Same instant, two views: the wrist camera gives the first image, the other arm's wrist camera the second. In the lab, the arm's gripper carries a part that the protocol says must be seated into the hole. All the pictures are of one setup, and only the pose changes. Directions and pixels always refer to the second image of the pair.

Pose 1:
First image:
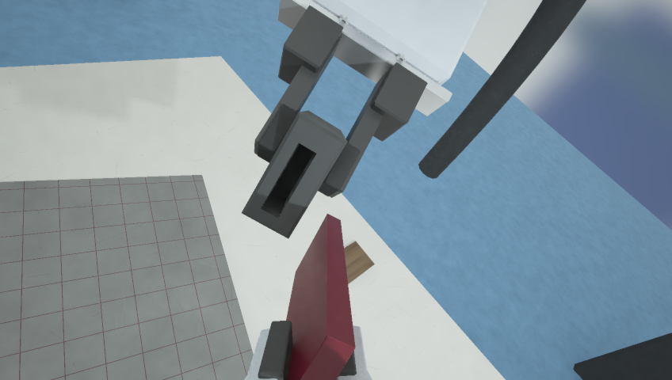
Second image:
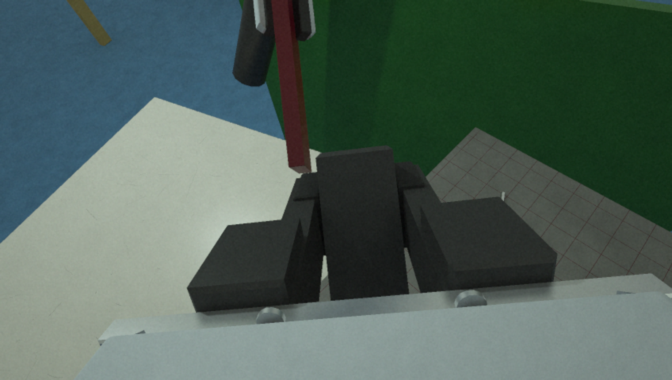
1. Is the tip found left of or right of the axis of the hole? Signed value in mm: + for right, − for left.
-25

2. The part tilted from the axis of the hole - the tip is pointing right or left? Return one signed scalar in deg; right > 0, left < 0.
0

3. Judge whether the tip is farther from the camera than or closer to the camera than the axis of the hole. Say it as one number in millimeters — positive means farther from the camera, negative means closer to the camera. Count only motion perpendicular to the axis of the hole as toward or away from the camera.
22

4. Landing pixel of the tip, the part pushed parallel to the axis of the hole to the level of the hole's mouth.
(301, 170)

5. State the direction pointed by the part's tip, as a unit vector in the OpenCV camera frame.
[0.11, 0.99, -0.04]

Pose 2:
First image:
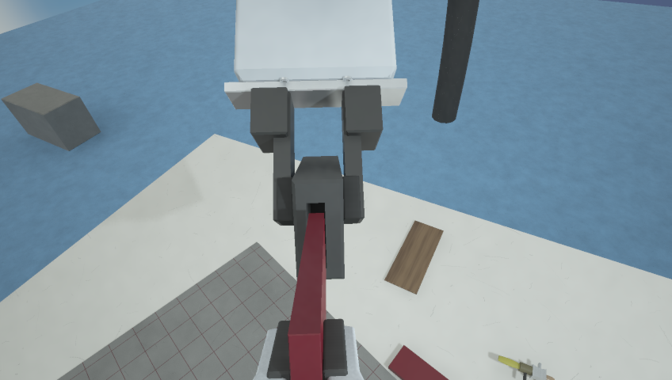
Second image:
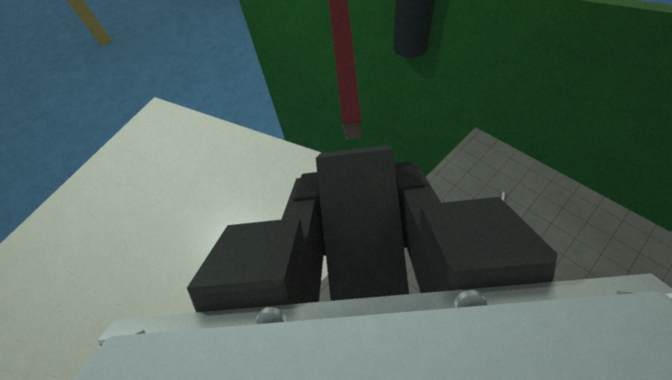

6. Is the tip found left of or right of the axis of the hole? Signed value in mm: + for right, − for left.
-1

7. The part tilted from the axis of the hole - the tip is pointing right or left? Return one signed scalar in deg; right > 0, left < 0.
0

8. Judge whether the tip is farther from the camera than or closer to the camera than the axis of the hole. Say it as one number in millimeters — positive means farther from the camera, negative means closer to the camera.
1

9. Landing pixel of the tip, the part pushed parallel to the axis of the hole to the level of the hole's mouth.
(356, 159)

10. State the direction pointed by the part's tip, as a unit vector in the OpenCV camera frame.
[0.11, 0.99, -0.03]

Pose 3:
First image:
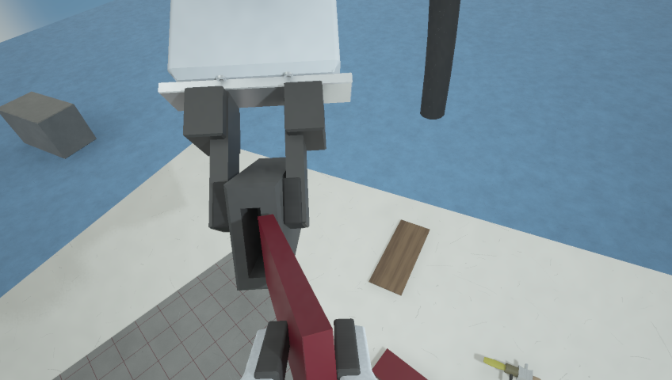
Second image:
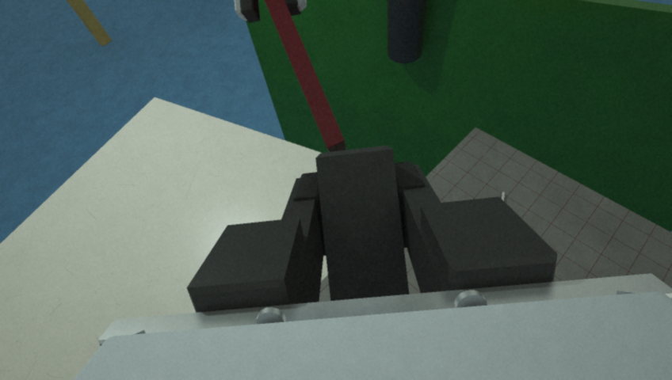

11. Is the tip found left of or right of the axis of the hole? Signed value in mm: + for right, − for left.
-8

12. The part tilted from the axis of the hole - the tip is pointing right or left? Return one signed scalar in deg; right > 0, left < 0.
17

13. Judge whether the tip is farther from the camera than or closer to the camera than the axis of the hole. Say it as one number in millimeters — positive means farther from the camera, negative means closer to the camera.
2

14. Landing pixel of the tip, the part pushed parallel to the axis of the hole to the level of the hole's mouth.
(339, 161)

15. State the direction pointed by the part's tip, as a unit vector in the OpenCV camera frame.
[0.39, 0.92, -0.07]
